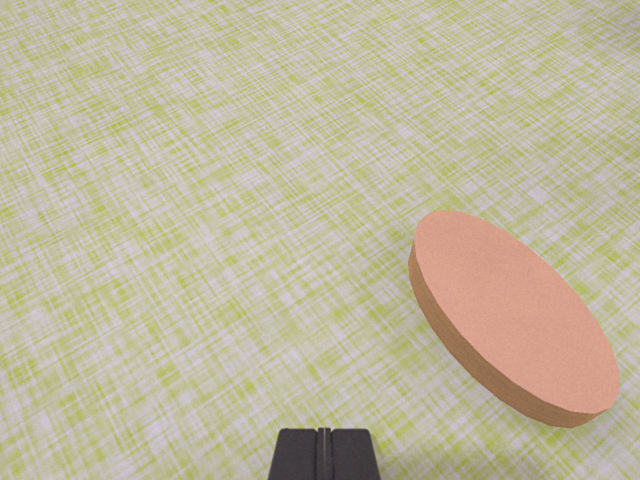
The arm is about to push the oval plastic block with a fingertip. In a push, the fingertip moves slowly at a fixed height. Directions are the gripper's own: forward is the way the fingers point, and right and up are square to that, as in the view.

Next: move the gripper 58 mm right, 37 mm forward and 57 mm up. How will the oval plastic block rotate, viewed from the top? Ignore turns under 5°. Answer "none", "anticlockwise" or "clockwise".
clockwise
